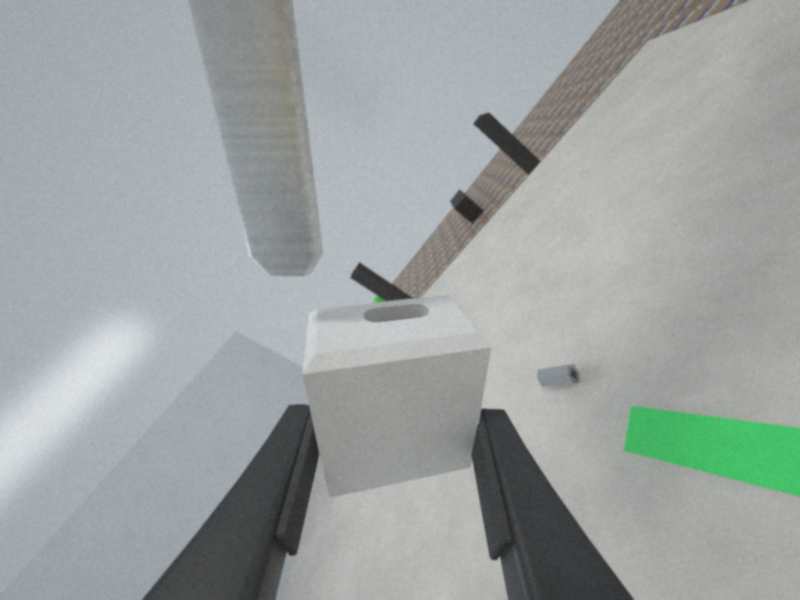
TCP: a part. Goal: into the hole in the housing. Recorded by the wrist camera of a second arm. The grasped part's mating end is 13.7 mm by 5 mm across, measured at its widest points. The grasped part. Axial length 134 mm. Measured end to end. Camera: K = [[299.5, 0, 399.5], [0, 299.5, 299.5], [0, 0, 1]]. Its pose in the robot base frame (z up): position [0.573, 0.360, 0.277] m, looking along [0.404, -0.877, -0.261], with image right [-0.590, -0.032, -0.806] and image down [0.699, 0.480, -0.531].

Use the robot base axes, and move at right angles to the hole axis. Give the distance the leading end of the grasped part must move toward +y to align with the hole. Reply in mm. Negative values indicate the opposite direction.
-5.2
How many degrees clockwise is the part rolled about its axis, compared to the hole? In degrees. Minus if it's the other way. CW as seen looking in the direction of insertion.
+12
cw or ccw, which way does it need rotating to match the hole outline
ccw
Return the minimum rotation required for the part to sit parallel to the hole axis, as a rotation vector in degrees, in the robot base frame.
[-1, 1, -1]
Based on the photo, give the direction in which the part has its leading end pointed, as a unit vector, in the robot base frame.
[0.81, 0.02, -0.59]
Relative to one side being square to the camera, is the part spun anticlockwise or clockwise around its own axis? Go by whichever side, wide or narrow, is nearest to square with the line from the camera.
clockwise
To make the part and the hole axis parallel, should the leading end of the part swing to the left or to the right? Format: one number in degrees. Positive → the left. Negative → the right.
-1
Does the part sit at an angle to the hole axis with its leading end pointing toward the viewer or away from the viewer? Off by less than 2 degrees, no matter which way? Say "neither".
neither
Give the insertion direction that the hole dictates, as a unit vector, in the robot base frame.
[0.80, 0.00, -0.60]
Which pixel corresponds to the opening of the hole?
(396, 312)
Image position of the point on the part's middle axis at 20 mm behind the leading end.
(269, 160)
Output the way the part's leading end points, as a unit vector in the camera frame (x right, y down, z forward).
[0.00, 0.89, 0.46]
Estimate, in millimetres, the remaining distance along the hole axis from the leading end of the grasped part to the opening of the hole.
11.9 mm
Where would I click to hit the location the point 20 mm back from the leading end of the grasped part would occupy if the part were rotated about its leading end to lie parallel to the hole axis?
(267, 160)
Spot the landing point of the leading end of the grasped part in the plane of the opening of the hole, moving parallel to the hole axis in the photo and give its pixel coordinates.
(300, 324)
